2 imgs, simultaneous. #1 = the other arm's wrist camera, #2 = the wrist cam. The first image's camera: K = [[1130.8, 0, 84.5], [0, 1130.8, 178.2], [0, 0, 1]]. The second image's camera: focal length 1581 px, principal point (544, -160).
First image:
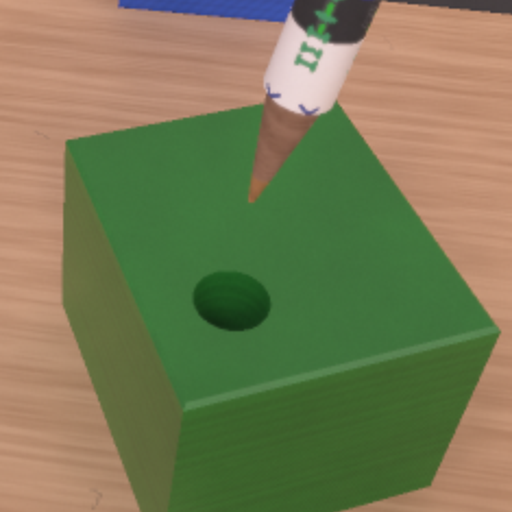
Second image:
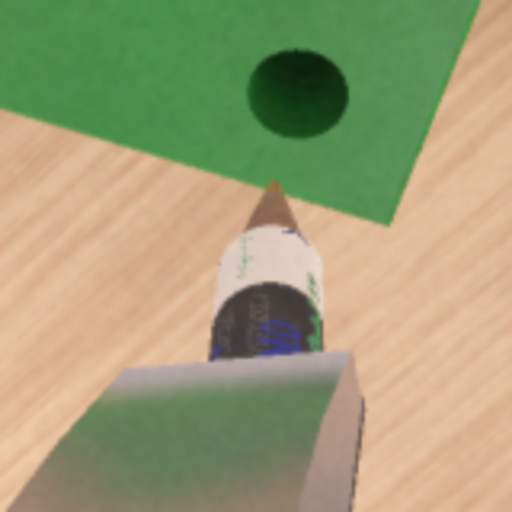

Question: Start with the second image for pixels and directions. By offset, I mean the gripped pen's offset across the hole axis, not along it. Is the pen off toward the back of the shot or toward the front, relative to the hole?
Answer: Toward the front
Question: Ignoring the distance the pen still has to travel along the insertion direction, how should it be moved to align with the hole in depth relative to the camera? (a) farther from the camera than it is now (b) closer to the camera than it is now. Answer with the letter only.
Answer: a
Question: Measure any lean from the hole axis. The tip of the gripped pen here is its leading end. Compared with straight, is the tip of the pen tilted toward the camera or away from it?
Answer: The tip is tilted 9° away from the camera.
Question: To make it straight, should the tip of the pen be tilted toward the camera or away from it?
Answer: The tip should be tilted 9° toward the camera.
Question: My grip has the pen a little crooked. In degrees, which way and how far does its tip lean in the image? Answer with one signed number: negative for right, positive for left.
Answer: 4°
